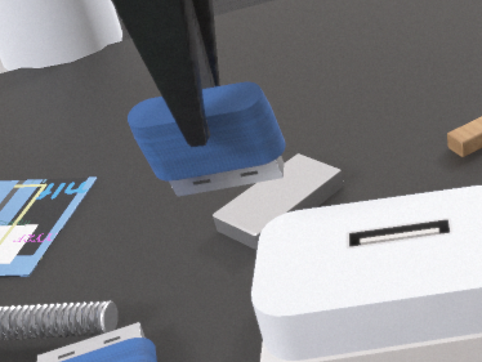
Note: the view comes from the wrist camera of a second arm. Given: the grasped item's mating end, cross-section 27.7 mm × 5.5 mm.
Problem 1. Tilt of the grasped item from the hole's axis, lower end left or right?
Right
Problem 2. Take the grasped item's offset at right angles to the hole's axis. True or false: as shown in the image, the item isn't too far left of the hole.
False
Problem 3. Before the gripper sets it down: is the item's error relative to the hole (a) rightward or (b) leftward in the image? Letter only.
b
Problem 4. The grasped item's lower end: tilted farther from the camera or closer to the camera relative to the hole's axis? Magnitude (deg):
Farther, 11°
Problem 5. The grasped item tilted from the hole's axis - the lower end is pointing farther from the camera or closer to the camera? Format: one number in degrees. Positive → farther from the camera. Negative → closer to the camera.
11
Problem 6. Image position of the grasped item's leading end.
(231, 180)
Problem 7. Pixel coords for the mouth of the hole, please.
(399, 233)
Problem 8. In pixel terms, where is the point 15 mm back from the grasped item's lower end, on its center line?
(212, 140)
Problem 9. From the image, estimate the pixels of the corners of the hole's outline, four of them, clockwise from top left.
(349, 233), (448, 219), (450, 232), (349, 247)
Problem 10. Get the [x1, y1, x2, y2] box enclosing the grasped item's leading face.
[177, 163, 284, 197]
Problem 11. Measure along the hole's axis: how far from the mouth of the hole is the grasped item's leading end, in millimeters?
26.1 mm
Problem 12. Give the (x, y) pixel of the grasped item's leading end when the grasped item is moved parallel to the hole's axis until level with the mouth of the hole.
(252, 256)
